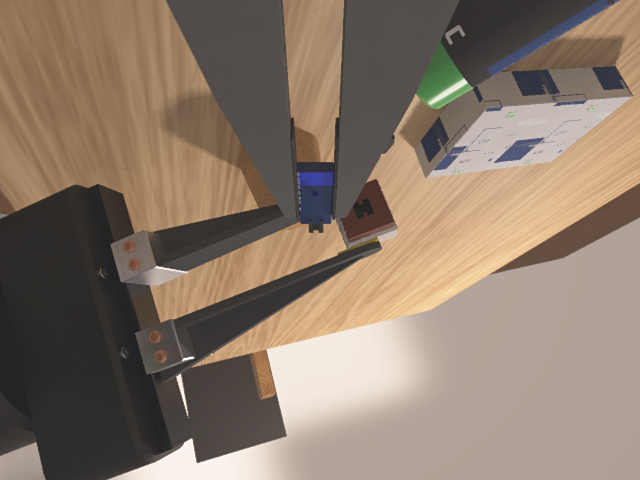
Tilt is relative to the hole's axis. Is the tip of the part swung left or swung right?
It's swung left.

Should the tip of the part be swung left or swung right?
It should be swung right.

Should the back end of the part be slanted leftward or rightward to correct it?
It should be slanted leftward.

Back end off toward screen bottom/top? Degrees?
Toward screen top, 19°

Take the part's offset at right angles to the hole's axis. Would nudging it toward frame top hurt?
No

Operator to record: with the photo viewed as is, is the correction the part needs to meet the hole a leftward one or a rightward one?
Rightward

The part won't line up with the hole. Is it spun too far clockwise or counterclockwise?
It's spun 19° too far clockwise.

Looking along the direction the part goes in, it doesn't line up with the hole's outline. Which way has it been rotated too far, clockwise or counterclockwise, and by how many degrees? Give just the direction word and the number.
clockwise 19

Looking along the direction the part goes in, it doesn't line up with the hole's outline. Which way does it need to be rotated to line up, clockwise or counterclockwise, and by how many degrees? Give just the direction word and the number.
counterclockwise 19
